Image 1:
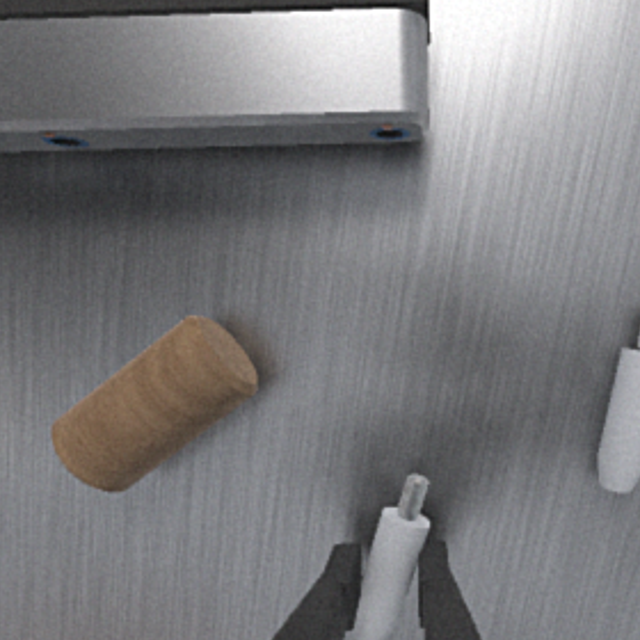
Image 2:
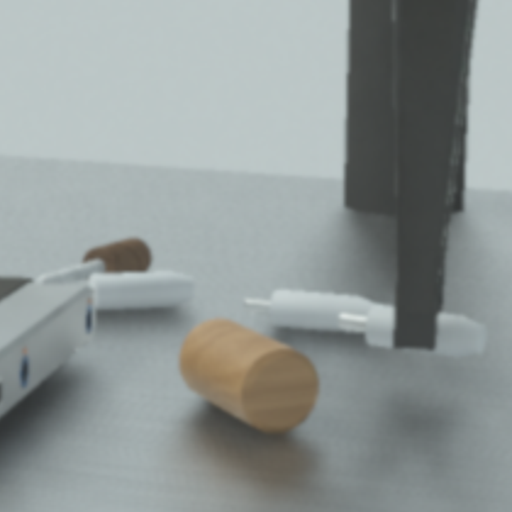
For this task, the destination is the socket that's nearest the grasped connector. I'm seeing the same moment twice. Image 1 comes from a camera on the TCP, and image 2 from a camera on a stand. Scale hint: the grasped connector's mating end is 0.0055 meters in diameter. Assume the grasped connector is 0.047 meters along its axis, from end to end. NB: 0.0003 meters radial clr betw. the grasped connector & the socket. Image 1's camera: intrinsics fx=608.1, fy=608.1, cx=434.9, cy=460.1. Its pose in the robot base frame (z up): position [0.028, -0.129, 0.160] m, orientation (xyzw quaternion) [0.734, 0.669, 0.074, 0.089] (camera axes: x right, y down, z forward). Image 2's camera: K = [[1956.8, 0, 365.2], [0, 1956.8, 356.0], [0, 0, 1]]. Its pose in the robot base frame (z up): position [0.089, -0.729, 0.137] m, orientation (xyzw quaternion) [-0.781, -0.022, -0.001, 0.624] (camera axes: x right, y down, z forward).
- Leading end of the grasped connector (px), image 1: (419, 477)
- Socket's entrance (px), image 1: (389, 133)
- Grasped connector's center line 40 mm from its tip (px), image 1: (375, 617)
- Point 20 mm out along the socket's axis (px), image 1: (392, 229)
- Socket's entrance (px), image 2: (89, 319)
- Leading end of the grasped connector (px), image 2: (340, 319)
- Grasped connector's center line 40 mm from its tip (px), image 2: (461, 336)
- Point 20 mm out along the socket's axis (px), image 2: (152, 322)
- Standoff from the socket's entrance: 7.80 cm
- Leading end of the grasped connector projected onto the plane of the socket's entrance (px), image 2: (92, 307)
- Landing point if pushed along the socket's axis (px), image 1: (409, 129)

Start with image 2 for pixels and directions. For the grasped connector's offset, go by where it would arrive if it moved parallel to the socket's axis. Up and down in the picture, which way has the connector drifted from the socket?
Up

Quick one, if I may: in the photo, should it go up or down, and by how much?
Down, 3.8 mm

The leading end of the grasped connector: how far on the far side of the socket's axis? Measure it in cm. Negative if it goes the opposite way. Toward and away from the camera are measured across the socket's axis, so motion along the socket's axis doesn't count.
0.39

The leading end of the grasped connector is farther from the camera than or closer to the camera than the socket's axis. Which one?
Farther

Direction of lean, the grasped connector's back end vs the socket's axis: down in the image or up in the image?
Down

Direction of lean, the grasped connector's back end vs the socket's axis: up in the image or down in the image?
Down

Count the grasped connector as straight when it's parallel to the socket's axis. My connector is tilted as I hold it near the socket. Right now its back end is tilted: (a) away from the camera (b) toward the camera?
b

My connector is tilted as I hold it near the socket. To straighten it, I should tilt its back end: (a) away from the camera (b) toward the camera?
a

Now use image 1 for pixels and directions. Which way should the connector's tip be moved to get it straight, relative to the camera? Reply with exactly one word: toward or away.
away

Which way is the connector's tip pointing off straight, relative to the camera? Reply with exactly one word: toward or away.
toward
